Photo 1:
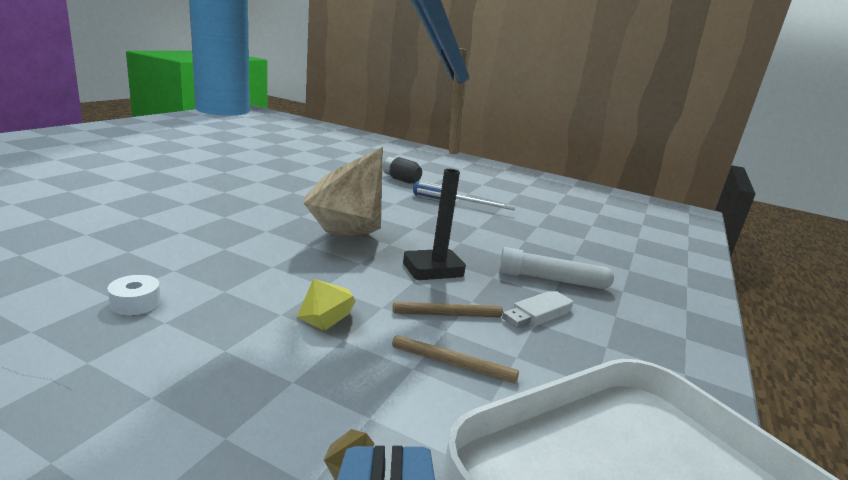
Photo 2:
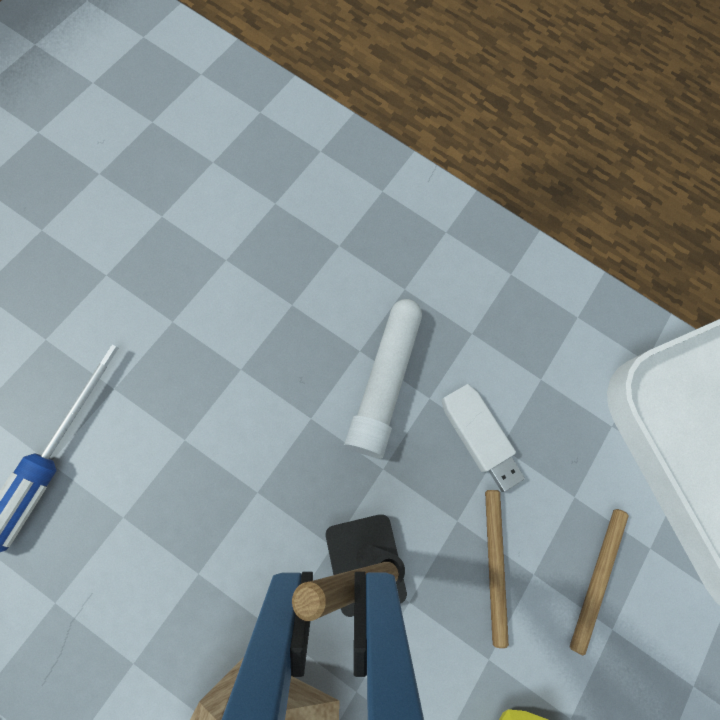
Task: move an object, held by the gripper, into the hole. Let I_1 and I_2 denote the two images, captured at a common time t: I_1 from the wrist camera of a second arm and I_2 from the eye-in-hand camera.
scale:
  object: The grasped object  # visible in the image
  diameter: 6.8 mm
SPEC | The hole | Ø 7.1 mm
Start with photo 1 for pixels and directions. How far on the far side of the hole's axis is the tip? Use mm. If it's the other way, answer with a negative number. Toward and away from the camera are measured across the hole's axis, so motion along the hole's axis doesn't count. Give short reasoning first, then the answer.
Tip at (453, 153), hole at (452, 170)
Gap along the axis ≈ 10.8 mm
Pushed straight in, it lands at (451, 170)
Its miss has a component of 0.8 px away from the camera
Scale that way ≈ 0.41 px/mm
Offset = 0.8 / 0.41 = 2.0 mm
Answer: +2.0

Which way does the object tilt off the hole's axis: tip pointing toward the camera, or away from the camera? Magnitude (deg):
toward, 21°

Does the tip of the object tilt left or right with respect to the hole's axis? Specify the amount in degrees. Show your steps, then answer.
Tip at (453, 153)
50 mm back along its center line: (459, 74)
If it were straight, that would be at (466, 71)
The difference has a component of 6.3 px left
At about 1.63 px/mm, that's 6.3 / 1.63 = 3.9 mm
Its back end leans asin(3.9 / 50) = 4° that way, so its tip points right
Answer: right, 4°

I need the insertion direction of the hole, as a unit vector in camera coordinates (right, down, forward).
[-0.11, 0.91, 0.39]

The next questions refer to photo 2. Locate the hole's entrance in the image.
(389, 570)

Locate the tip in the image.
(387, 573)

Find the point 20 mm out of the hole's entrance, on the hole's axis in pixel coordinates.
(399, 576)

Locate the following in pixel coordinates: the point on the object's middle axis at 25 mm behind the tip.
(365, 581)

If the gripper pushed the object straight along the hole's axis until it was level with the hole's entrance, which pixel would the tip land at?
(383, 570)
